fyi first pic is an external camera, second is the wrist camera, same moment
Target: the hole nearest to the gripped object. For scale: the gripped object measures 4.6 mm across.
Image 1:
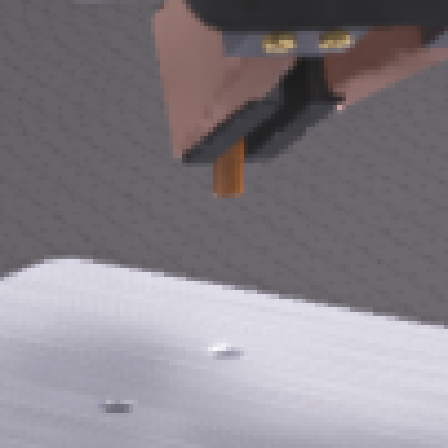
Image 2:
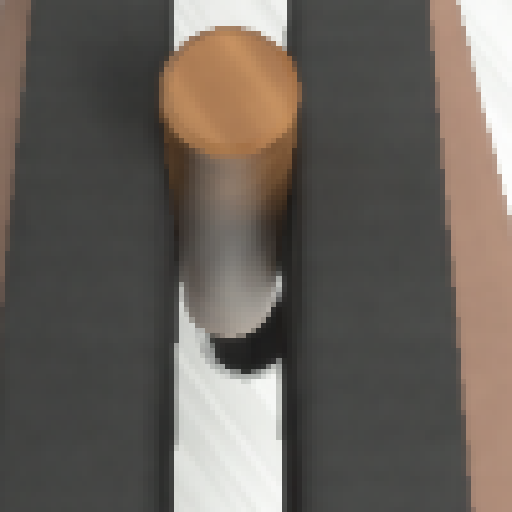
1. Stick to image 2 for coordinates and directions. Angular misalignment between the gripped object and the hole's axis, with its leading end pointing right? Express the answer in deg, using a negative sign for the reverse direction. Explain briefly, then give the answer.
Leading end at [228, 293]
30 mm back along its center line: [229, 150]
If it were straight, that would be at [186, 220]
The difference has a component of 43.0 px right
At about 27.66 px/mm, that's 43.0 / 27.66 = 1.6 mm
Its top leans asin(1.6 / 30) = 3° that way, so its leading end points left
So: -3
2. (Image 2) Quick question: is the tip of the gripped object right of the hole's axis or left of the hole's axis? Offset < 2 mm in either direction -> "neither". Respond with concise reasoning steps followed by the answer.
Leading end at [228, 293], hole at [247, 330]
Gap along the axis ≈ 24.7 mm
Pushed straight in, it lands at [249, 329]
Its miss has a component of 2.6 px right
Scale that way ≈ 16.87 px/mm
Offset = 2.6 / 16.87 = 0.2 mm
So: neither
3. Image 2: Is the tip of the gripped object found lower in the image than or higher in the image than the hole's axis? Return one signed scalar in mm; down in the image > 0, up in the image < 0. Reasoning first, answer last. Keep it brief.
Leading end at [228, 293], hole at [247, 330]
Gap along the axis ≈ 24.7 mm
Pushed straight in, it lands at [249, 329]
Its miss has a component of 0.7 px up in the image
Scale that way ≈ 16.3 px/mm
Offset = 0.7 / 16.3 = 0.0 mm
So: 0.0
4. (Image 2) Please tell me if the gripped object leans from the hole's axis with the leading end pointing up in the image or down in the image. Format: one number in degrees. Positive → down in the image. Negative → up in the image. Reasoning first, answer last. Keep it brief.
Leading end at [228, 293]
30 mm back along its center line: [229, 150]
If it were straight, that would be at [186, 220]
The difference has a component of 69.8 px up in the image
At about 26.8 px/mm, that's 69.8 / 26.8 = 2.6 mm
Its top leans asin(2.6 / 30) = 5° that way, so its leading end points down in the image
So: 5
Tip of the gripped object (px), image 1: [227, 195]
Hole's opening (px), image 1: [226, 351]
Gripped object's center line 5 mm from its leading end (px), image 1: [228, 163]
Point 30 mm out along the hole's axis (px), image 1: [226, 161]
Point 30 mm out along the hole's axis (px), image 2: [219, 284]
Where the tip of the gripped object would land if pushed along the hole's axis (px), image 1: [227, 351]
